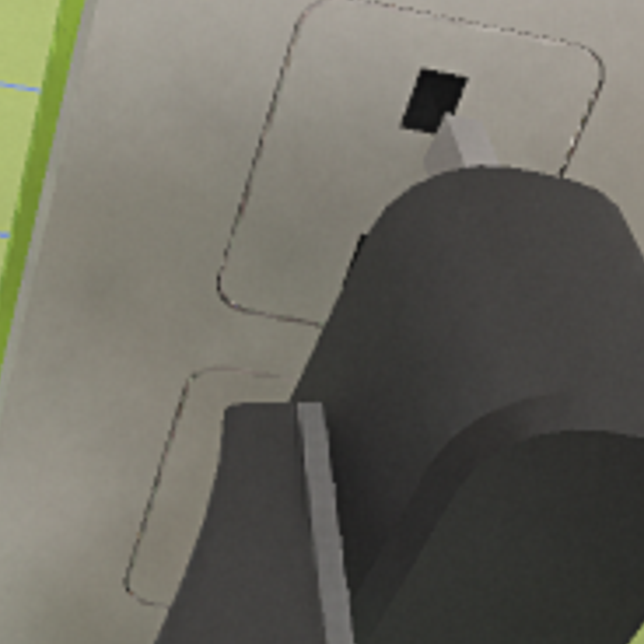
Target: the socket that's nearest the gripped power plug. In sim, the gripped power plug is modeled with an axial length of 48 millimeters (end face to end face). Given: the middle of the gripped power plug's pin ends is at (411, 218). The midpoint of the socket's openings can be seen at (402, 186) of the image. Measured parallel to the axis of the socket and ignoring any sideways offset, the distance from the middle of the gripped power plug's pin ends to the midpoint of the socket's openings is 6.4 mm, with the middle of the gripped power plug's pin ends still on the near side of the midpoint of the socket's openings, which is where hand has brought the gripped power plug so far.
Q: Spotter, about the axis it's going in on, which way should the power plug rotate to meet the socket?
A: Counterclockwise
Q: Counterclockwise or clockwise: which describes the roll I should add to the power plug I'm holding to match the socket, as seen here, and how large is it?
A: Counterclockwise, 3.1°.
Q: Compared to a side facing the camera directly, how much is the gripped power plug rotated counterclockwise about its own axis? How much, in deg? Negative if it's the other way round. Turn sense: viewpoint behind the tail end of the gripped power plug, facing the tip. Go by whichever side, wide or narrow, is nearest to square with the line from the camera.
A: -34.5
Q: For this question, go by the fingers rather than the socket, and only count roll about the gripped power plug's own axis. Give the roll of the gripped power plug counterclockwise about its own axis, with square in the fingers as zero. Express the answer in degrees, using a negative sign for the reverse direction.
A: -16.3
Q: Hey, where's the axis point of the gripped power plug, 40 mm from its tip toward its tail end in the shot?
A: (503, 520)
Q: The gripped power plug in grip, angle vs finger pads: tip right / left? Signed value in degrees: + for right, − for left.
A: -3.2
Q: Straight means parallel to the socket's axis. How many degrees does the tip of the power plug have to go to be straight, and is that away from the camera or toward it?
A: 5.3°, away from the camera
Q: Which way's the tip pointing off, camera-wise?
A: Toward the camera.
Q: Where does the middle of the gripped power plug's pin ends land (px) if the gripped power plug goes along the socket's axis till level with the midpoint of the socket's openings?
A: (403, 185)
